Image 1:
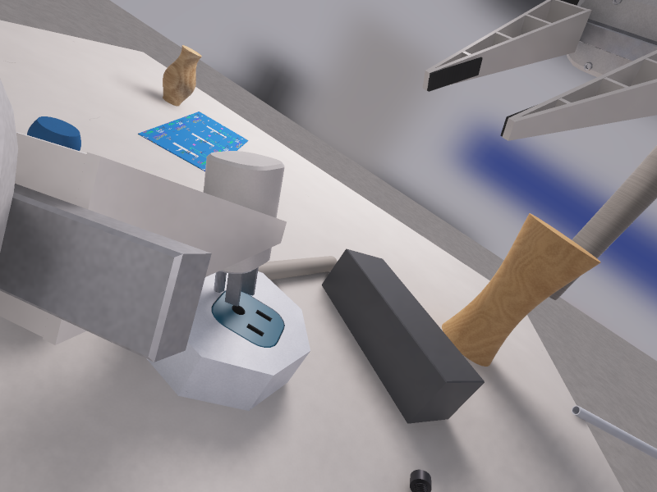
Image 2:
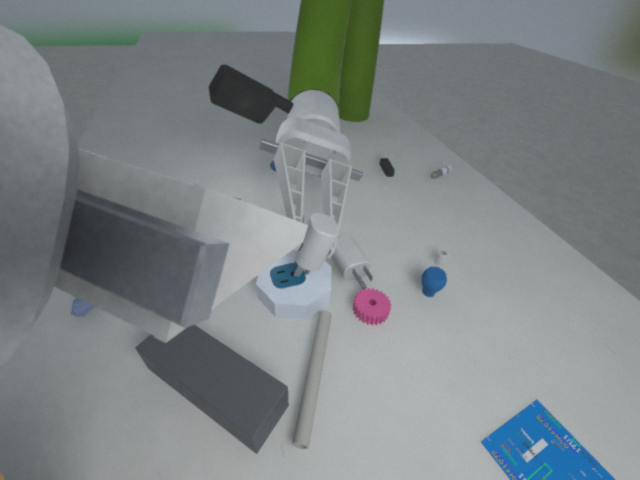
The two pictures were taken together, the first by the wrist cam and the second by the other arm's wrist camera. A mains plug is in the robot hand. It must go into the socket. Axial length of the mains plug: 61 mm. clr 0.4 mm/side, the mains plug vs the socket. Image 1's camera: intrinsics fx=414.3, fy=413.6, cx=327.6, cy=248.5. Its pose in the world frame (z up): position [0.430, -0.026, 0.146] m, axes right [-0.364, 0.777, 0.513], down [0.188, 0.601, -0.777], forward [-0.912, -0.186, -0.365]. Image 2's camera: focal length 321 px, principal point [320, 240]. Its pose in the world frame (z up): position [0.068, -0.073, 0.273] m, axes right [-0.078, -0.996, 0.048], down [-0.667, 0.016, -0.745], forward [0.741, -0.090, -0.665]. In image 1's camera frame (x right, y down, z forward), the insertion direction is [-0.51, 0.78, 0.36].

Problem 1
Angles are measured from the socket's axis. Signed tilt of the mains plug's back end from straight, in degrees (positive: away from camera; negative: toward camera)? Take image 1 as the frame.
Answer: +3°
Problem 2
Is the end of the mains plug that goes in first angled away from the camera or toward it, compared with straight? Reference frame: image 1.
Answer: toward
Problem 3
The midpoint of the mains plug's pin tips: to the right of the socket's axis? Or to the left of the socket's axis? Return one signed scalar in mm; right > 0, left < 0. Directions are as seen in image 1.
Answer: -12.5
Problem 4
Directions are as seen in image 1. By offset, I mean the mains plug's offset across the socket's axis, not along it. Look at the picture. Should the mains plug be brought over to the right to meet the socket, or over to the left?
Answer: right
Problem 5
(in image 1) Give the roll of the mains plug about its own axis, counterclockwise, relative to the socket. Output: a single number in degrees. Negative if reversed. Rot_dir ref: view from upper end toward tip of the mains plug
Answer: -13
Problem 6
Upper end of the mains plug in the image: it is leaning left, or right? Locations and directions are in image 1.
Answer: left
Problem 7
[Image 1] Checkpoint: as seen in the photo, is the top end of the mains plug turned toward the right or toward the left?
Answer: left
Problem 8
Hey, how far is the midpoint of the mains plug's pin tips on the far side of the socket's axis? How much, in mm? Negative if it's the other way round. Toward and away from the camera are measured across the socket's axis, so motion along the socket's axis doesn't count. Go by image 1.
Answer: 3.1
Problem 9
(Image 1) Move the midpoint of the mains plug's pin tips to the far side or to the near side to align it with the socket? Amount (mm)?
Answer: near side, 3.1 mm
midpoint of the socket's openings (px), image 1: [249, 316]
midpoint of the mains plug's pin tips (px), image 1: [230, 294]
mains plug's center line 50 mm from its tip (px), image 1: [244, 186]
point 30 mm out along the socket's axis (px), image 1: [281, 265]
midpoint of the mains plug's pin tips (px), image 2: [300, 272]
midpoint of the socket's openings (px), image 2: [287, 275]
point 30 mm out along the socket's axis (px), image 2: [287, 253]
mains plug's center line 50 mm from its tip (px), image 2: [320, 233]
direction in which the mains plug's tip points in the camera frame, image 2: [-0.38, 0.75, 0.55]
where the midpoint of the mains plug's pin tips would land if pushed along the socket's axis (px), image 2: [300, 274]
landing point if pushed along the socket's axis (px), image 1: [227, 299]
